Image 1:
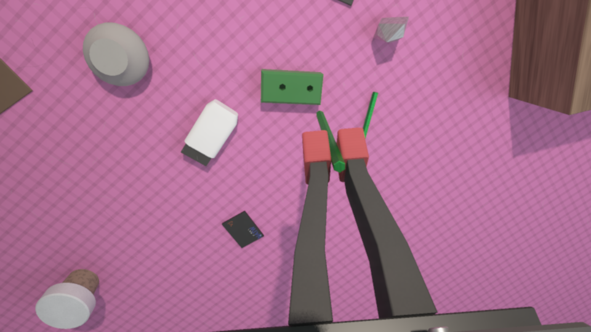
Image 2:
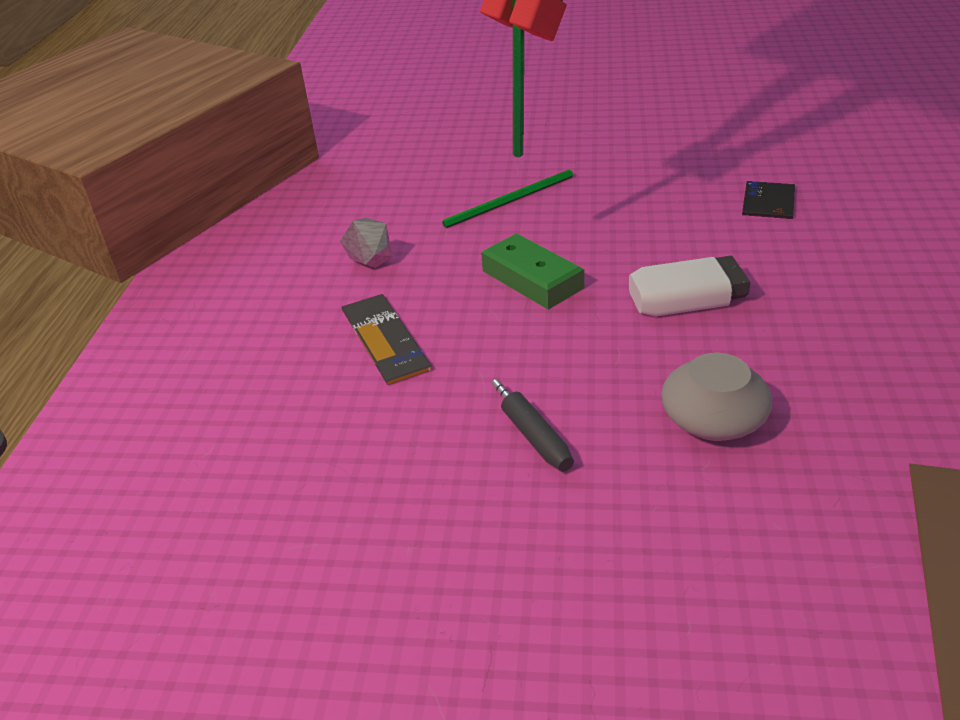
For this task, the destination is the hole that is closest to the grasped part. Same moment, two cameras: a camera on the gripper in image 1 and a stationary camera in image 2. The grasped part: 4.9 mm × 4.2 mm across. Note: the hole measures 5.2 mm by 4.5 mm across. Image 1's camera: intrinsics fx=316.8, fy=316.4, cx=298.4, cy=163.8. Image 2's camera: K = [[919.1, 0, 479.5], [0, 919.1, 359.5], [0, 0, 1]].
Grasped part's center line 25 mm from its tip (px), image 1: (324, 125)
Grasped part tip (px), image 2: (518, 155)
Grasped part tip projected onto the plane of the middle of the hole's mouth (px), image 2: (522, 241)
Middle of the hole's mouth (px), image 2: (511, 247)

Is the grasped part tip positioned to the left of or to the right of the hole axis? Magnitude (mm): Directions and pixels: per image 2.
5 mm right

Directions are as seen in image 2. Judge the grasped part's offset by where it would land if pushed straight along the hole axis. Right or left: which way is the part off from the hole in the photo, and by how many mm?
Right, 5 mm
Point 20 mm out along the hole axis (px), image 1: (314, 94)
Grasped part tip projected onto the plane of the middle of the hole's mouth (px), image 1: (308, 98)
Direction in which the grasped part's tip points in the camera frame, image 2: [0.03, 0.72, 0.69]
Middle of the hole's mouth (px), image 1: (310, 88)

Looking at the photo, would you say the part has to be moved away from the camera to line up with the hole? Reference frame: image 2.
No

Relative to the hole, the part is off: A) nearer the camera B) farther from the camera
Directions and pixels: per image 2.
B

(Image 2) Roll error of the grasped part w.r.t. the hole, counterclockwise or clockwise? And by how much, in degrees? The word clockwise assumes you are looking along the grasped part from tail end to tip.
Unclear from this view: somewhere between 10° clockwise and 26° counterclockwise. A closer look or another angle would help.
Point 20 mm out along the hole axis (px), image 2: (508, 209)
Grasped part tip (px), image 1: (319, 114)

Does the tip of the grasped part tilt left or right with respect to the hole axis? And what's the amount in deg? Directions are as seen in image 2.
3° left

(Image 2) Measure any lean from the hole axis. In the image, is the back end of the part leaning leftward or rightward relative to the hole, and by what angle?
Rightward, 3°

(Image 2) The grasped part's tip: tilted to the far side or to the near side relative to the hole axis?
Far side

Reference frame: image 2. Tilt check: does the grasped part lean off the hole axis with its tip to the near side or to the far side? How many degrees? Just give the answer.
5° to the far side

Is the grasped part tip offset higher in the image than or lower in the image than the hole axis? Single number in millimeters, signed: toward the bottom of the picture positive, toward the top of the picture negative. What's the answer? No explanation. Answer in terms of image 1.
7
